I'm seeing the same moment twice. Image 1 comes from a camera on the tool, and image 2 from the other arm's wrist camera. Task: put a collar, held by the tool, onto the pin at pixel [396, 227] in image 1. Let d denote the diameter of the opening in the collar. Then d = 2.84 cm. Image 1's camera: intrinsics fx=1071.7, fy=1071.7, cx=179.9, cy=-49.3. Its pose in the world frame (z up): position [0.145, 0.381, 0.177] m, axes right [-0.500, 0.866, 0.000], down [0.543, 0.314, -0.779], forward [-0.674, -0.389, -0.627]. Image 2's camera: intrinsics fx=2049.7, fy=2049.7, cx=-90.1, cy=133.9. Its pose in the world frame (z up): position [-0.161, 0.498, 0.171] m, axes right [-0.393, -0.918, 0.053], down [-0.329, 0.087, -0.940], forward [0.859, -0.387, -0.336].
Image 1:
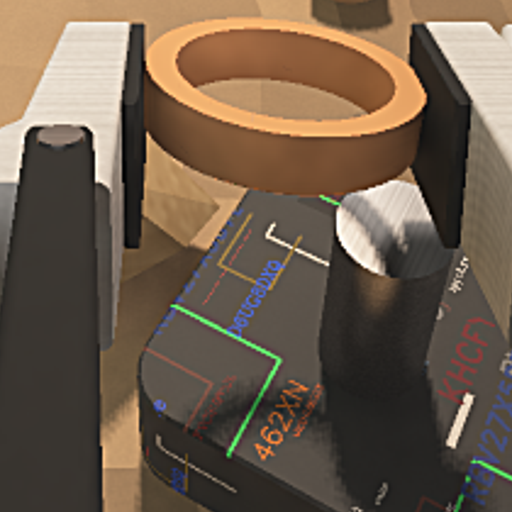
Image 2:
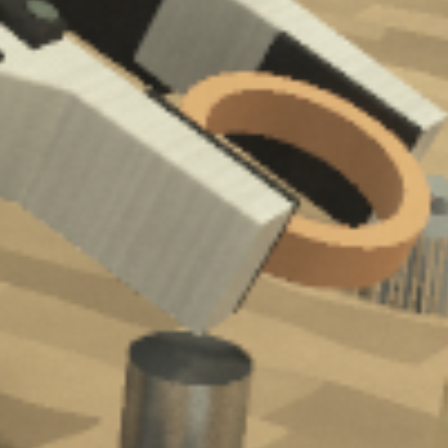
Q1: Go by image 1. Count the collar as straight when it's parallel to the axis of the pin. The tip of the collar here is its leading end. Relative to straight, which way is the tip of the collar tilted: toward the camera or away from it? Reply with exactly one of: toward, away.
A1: toward
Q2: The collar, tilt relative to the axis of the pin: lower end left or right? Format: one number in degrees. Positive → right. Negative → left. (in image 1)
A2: -1
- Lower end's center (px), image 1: [277, 124]
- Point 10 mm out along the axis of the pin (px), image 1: [405, 181]
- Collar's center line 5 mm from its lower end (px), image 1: [282, 90]
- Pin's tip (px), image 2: [190, 357]
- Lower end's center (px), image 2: [282, 199]
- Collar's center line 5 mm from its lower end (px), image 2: [297, 171]
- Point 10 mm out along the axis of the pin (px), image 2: [198, 289]
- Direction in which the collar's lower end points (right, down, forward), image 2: [-0.28, 0.76, 0.58]
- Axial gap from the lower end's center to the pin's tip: 18.5 mm
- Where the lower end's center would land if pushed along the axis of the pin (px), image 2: [267, 322]
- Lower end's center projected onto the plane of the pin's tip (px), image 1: [270, 212]
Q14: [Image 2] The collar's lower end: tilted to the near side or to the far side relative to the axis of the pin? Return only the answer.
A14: Far side
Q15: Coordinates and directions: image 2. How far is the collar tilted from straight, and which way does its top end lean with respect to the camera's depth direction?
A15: 14 degrees, top end toward the camera
